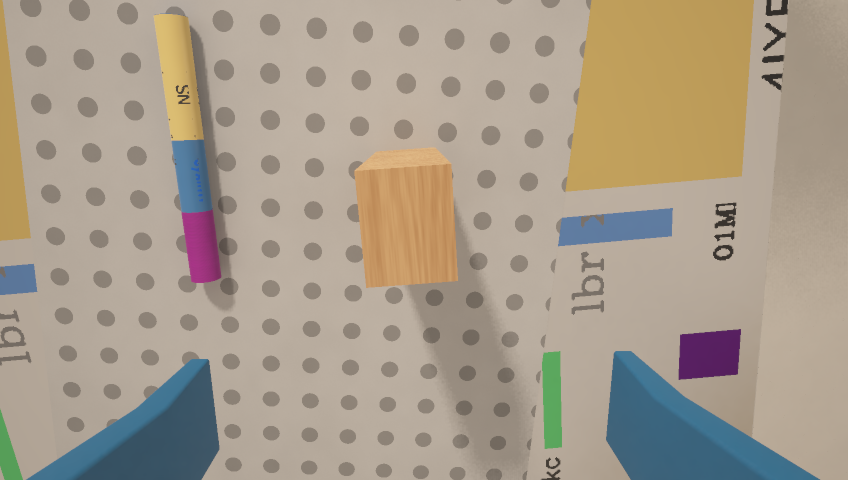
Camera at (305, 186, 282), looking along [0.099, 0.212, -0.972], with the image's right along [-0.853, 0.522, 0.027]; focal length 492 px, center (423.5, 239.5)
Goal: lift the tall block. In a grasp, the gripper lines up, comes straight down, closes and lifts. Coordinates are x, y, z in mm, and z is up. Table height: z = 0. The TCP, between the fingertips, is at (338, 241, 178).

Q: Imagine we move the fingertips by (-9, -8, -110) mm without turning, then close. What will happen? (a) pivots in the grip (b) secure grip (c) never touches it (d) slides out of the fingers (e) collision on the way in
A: b

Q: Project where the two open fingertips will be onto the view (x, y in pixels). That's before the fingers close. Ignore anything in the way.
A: (315, 242) and (523, 240)

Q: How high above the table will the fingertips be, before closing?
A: 68 mm

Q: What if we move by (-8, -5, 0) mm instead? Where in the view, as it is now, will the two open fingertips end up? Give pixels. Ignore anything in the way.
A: (229, 373) and (630, 365)

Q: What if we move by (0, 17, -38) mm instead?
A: (293, 379) and (586, 373)

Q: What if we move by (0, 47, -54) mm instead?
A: (352, 419) and (607, 413)

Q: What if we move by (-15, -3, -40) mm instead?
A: (298, 300) and (598, 295)

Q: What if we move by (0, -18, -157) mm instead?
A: (306, 215) and (480, 213)

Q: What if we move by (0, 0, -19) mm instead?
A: (242, 365) and (582, 359)

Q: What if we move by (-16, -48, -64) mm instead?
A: (238, 169) and (514, 167)
